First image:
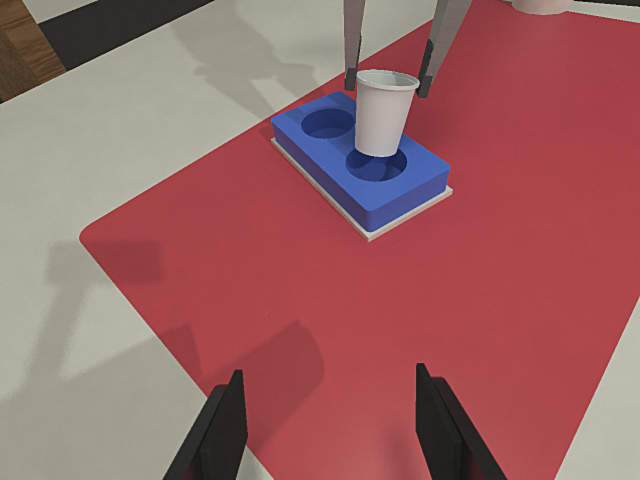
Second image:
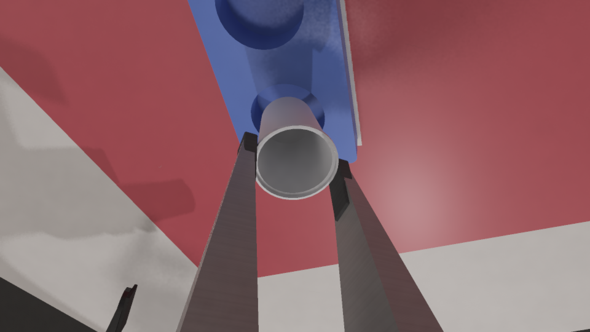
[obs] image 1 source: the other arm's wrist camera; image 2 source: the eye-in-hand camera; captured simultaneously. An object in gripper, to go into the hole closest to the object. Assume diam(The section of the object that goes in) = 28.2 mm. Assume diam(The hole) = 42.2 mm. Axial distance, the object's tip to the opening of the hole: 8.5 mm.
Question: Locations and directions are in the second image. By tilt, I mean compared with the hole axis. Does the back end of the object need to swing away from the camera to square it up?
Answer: Yes
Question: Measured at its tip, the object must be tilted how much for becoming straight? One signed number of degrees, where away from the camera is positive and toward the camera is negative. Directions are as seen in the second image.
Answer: -11°
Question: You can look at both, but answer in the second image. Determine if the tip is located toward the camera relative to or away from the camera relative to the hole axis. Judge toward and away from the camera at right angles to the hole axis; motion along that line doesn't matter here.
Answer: toward
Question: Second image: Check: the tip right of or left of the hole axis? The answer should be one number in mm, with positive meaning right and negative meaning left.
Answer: 0.5
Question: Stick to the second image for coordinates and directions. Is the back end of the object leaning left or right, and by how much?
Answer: Right, 11°
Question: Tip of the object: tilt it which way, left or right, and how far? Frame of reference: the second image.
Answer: 11° to the right
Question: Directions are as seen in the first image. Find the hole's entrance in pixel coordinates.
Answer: x=375, y=161
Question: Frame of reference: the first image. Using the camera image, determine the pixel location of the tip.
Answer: x=375, y=147
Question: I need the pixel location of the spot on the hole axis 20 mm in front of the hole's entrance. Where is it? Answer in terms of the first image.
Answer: x=376, y=136
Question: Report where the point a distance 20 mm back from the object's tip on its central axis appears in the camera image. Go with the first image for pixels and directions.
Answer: x=380, y=118
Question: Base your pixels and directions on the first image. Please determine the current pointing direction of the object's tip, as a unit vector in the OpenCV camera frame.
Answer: [-0.08, 0.80, 0.59]
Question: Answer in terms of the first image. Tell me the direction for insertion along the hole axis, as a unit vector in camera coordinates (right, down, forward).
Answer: [0.08, 0.65, 0.75]
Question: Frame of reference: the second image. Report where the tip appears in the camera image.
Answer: x=287, y=121
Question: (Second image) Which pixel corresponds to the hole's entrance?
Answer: x=287, y=117
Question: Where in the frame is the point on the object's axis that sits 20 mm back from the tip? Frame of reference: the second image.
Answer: x=290, y=138
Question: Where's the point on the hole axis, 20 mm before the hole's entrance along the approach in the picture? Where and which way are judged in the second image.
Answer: x=281, y=138
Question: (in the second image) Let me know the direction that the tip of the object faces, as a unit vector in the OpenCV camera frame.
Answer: [-0.10, -0.53, 0.84]
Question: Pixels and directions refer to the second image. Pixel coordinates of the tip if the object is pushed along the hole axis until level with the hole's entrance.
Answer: x=289, y=112
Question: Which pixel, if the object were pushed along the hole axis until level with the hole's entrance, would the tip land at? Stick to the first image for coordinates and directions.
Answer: x=375, y=158
